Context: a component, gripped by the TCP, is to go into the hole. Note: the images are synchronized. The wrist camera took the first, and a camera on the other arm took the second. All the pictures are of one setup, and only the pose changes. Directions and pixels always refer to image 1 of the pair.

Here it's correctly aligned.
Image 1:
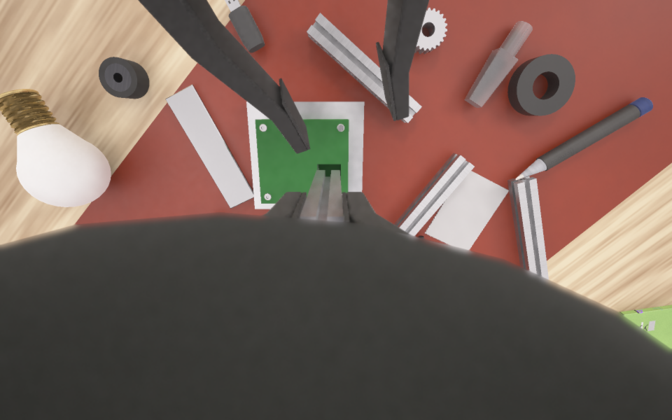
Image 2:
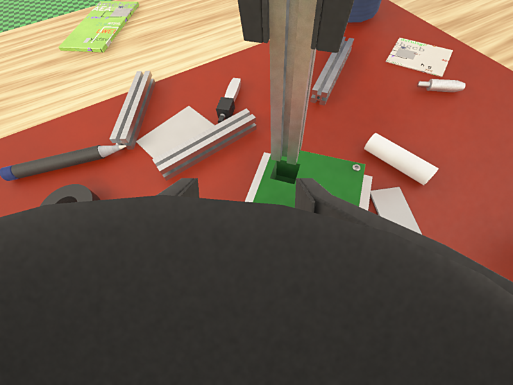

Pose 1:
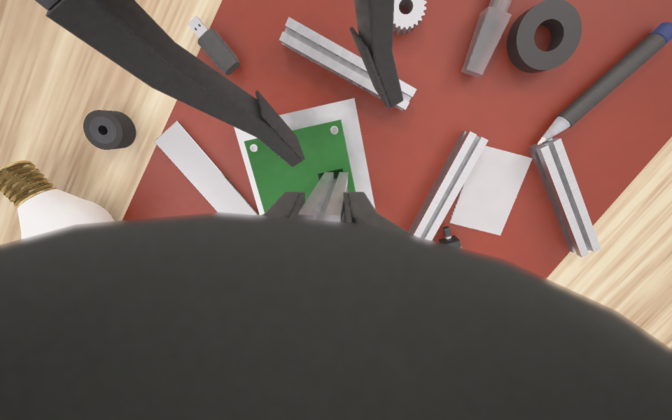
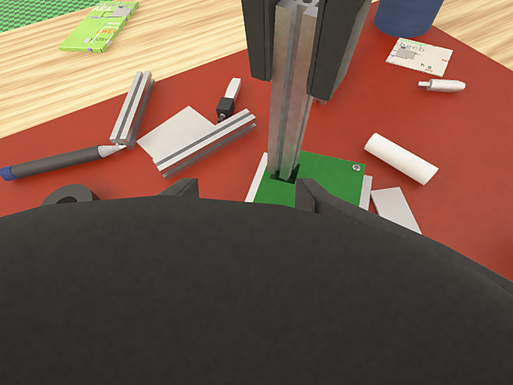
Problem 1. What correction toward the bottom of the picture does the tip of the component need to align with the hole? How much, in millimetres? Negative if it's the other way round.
0.4

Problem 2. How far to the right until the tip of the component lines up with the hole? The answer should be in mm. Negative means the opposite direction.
-2.4

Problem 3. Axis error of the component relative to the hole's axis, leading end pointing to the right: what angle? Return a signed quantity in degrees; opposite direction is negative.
3

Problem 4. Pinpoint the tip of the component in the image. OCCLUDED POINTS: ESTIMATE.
(336, 183)

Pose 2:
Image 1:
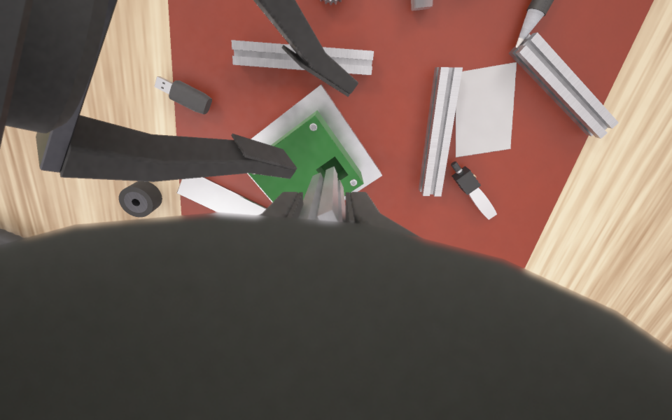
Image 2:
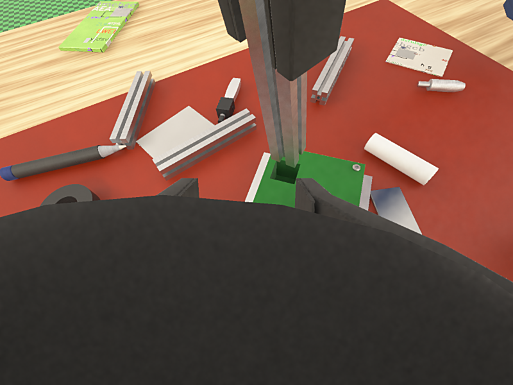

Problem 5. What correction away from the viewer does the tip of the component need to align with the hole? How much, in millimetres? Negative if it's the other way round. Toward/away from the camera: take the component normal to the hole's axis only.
0.5

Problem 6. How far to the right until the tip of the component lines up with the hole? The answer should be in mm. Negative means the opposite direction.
2.4

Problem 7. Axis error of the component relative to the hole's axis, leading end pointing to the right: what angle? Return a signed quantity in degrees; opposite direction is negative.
0

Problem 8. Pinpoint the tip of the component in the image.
(328, 181)

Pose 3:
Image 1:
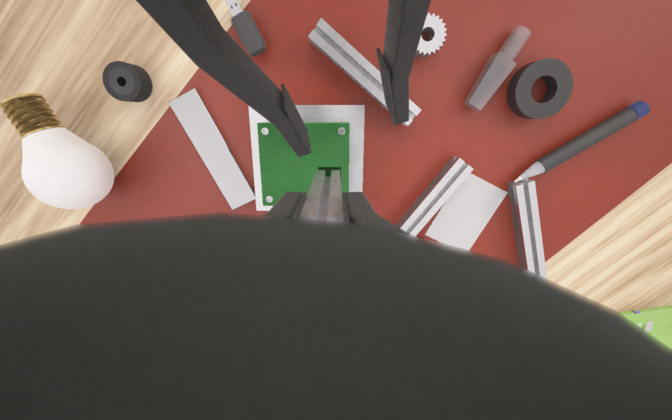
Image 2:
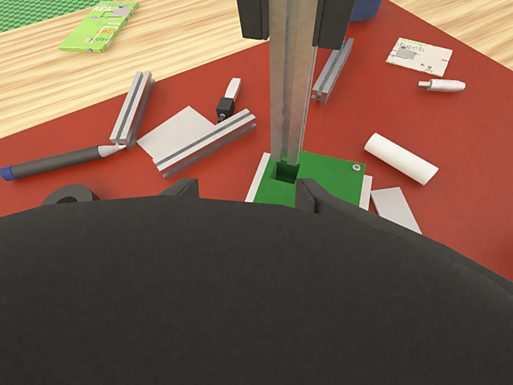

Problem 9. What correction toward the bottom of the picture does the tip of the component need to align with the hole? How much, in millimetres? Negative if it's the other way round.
2.3

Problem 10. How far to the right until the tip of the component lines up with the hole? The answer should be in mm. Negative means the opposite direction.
0.6

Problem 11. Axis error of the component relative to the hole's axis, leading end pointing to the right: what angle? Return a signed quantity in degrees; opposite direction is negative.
0

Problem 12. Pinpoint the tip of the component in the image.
(328, 181)

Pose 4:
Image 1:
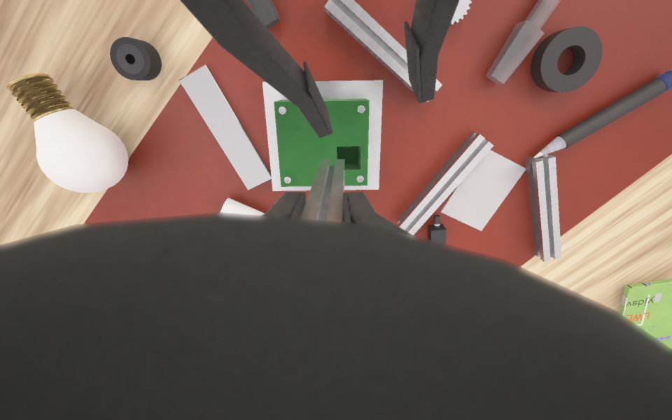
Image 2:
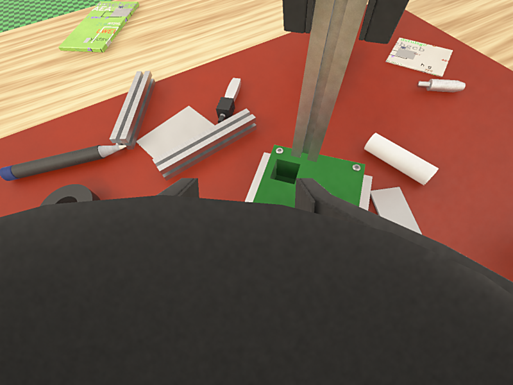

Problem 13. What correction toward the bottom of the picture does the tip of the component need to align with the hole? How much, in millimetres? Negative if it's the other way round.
-2.7

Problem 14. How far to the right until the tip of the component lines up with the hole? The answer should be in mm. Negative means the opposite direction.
11.1

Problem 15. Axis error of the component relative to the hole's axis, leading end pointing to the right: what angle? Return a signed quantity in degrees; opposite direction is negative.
2

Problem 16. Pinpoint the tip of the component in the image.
(332, 170)

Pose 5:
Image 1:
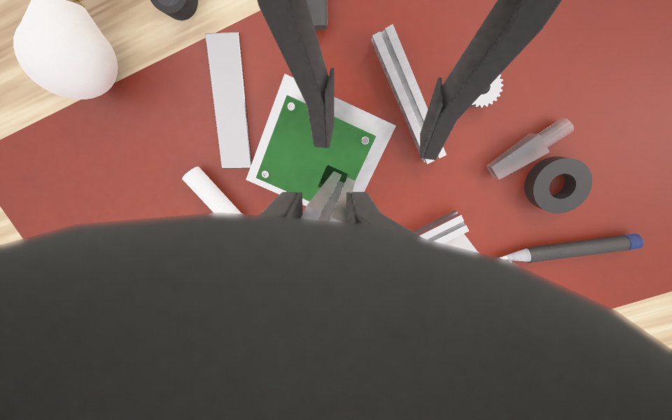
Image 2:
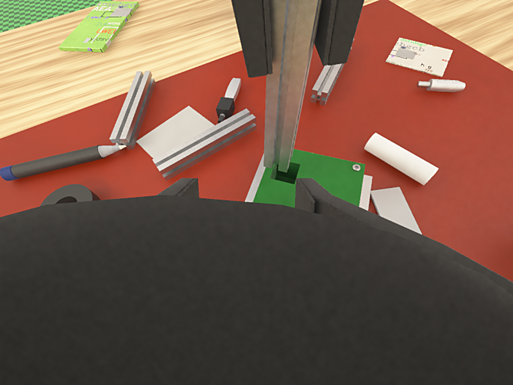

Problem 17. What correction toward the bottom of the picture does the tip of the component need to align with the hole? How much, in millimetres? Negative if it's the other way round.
-1.8

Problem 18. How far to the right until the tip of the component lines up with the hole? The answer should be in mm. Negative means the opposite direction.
-4.6

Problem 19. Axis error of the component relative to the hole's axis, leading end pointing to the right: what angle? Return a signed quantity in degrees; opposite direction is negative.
3

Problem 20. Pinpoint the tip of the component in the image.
(339, 186)
